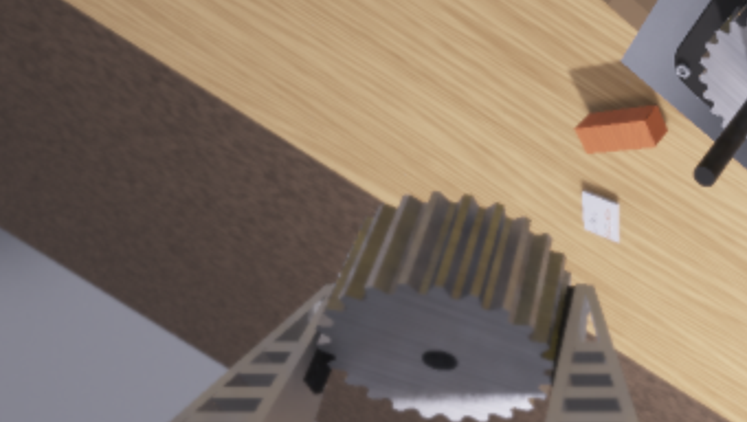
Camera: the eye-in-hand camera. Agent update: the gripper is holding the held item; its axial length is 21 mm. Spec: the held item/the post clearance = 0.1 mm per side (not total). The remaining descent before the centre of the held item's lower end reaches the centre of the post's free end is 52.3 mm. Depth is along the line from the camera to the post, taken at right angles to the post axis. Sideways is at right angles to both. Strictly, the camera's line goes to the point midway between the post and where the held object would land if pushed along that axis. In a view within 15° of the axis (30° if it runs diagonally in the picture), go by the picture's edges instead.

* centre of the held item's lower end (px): (466, 270)
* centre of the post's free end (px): (703, 177)
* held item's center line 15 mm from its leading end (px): (448, 333)
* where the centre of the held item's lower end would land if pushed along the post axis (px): (605, 121)
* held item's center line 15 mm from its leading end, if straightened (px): (414, 326)
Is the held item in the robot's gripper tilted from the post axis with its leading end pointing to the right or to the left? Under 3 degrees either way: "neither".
left
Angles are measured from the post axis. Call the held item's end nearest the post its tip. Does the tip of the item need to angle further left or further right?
Further right
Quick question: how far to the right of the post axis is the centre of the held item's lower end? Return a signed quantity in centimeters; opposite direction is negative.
-2.5
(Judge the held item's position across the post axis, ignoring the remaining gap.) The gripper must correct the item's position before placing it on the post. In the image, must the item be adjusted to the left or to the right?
To the right
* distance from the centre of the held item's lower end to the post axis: 2.6 cm
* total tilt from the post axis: 24 degrees
